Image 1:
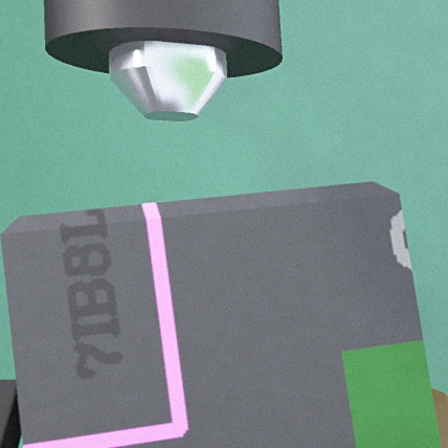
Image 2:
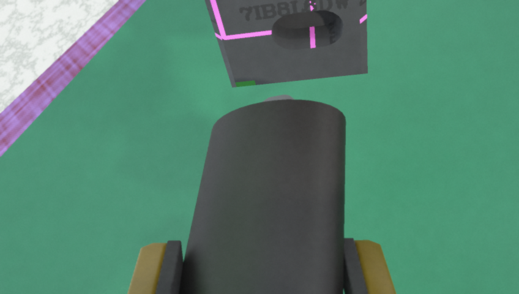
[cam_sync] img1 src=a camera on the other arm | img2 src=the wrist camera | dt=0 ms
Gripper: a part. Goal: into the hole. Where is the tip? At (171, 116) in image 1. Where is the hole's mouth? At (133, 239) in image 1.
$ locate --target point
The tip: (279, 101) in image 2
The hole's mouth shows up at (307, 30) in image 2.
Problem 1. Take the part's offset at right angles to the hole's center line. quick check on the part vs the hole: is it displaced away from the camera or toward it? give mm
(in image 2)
away from the camera, 6.4 mm
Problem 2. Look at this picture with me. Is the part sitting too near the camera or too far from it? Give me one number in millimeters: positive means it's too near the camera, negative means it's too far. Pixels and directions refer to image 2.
-6.4 mm
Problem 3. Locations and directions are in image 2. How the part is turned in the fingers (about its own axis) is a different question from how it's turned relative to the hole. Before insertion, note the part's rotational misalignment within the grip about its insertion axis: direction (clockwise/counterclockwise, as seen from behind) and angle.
Counterclockwise, 21°
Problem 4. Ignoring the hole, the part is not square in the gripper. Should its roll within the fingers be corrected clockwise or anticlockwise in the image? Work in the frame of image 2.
Clockwise
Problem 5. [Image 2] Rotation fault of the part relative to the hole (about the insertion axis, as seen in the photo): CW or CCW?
CCW
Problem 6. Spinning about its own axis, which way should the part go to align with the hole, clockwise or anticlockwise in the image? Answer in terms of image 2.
It should go clockwise.
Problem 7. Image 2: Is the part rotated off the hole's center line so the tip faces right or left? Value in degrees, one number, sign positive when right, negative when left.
+5
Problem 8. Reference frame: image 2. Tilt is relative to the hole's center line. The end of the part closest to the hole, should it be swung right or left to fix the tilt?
It should be swung left.
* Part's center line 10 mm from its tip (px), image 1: (166, 30)
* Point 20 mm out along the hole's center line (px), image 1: (109, 51)
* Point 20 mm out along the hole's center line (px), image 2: (310, 100)
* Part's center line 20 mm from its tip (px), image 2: (269, 182)
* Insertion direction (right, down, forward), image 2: [0.03, -0.80, 0.61]
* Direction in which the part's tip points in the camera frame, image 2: [0.11, -0.80, 0.60]
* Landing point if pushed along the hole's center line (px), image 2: (279, 54)
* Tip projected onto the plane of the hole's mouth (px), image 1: (187, 241)
